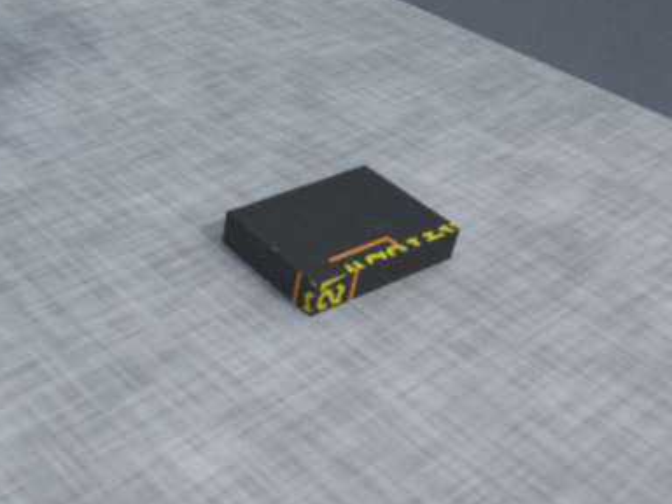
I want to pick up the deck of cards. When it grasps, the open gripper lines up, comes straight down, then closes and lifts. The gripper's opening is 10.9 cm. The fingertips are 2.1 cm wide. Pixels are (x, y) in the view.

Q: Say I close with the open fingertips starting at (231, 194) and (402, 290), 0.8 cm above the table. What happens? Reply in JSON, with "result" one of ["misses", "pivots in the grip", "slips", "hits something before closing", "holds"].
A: {"result": "holds"}
